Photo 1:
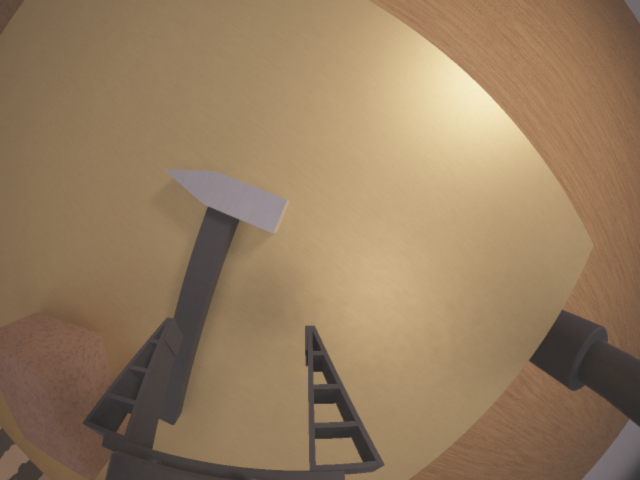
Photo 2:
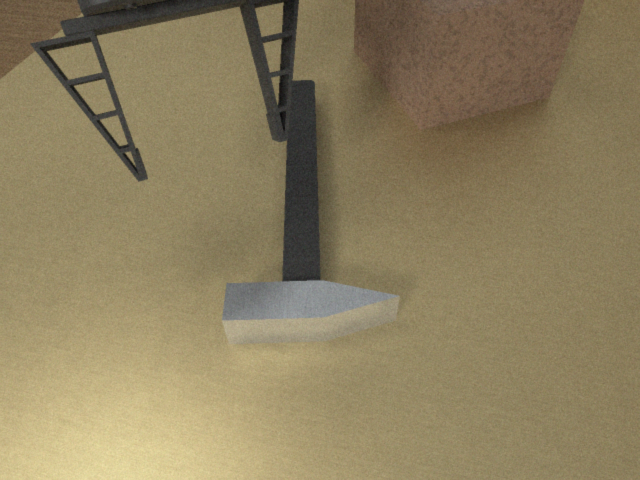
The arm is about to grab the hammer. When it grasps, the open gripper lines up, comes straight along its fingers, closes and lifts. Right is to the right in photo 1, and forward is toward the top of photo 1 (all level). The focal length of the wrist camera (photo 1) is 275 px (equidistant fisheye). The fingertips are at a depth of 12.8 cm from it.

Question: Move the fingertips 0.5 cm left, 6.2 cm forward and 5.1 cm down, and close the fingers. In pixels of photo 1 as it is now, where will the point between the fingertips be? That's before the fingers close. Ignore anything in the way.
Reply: (245, 209)

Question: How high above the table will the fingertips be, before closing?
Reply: 1.2 cm

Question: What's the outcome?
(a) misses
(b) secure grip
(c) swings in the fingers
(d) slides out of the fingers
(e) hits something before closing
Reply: b

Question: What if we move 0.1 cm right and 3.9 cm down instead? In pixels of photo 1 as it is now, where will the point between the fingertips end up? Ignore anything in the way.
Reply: (254, 307)

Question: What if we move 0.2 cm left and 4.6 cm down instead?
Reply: (251, 303)
